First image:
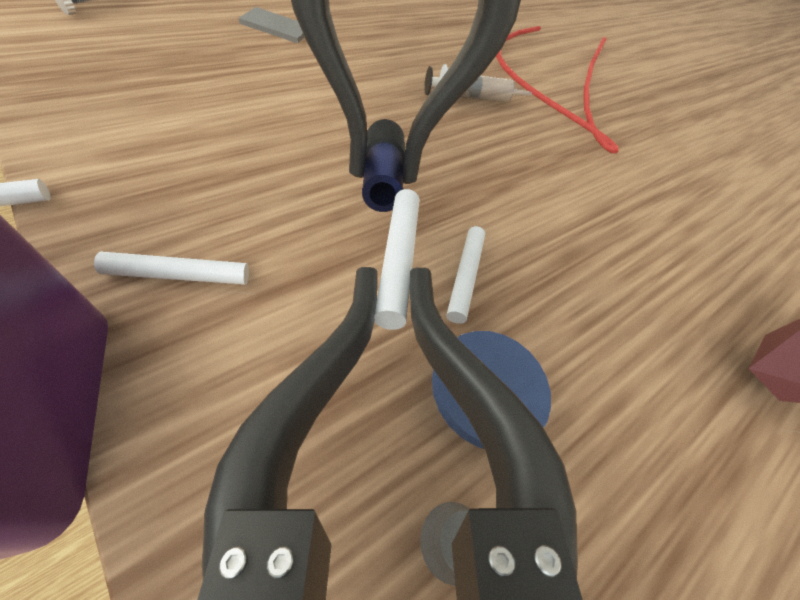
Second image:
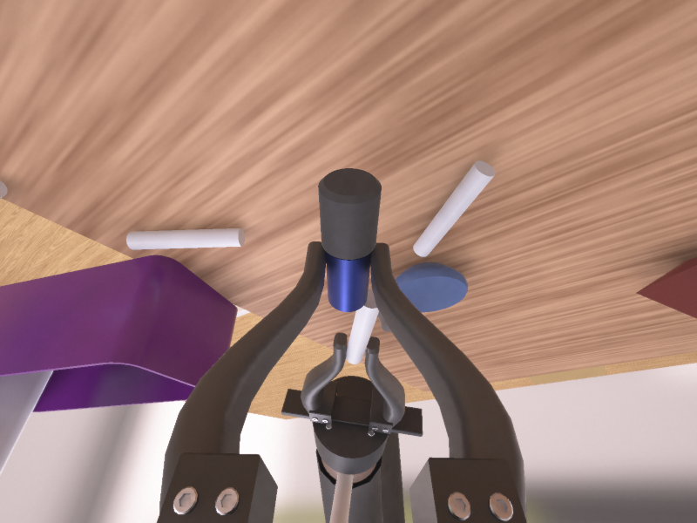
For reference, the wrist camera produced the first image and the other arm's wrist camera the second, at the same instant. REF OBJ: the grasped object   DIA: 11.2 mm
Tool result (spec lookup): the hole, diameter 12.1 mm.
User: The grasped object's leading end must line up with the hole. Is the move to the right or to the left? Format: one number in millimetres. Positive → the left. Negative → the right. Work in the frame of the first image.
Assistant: +11.2
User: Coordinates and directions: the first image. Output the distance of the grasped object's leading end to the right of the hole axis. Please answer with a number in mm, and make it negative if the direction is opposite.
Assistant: +11.2
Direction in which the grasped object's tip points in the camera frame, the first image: [0.10, -0.78, 0.62]
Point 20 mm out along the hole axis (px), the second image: (347, 320)
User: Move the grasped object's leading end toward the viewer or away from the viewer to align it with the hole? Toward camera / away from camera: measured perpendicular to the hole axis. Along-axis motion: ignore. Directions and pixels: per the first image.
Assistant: Toward
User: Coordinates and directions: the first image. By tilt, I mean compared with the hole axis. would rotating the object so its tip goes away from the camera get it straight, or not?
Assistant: yes
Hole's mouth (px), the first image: (382, 194)
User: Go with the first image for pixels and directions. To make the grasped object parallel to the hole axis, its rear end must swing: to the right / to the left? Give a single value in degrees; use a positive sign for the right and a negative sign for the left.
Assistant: +6
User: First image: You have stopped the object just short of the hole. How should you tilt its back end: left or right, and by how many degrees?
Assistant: Right, 6°
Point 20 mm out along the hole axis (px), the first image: (381, 219)
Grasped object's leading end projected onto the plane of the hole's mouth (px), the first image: (407, 197)
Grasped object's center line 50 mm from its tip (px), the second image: (357, 343)
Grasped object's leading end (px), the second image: (371, 298)
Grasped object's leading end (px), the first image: (407, 199)
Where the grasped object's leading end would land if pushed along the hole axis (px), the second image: (371, 296)
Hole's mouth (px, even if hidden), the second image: (347, 296)
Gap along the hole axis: 1.8 mm
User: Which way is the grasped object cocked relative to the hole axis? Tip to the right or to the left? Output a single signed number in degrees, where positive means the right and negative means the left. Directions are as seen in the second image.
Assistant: +6
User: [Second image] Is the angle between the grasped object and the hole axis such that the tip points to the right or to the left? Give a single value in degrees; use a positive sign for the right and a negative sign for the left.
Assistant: +6
